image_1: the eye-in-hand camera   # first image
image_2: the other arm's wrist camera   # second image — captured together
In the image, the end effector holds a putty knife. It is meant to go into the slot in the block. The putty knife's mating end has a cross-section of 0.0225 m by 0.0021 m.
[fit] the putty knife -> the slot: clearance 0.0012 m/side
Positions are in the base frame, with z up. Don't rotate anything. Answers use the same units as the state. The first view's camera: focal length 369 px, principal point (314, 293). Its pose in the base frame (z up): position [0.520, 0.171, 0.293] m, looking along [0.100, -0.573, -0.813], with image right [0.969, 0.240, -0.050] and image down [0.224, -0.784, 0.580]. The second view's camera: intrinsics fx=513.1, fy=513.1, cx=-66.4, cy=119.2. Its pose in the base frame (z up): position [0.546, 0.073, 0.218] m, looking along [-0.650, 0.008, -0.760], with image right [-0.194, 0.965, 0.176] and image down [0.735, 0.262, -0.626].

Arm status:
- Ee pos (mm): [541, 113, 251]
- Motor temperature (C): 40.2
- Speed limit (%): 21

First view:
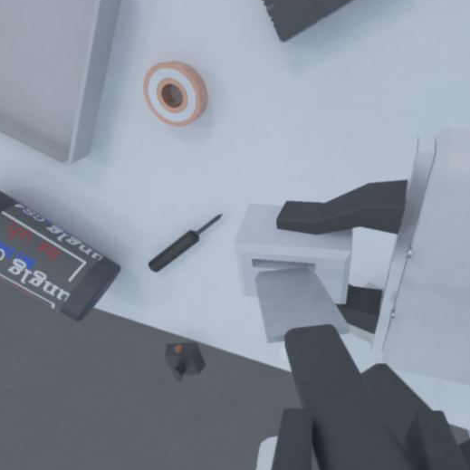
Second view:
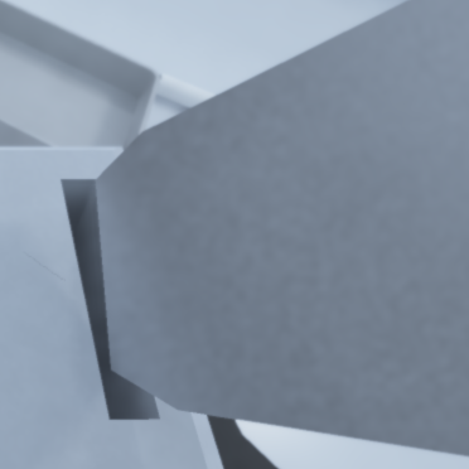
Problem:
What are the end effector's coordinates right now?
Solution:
[541, 113, 251]

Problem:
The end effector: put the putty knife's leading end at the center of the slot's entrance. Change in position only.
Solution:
[0, 1, -3]

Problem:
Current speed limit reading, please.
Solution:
21%

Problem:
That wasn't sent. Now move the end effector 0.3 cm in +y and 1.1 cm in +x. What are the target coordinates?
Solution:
[552, 116, 251]
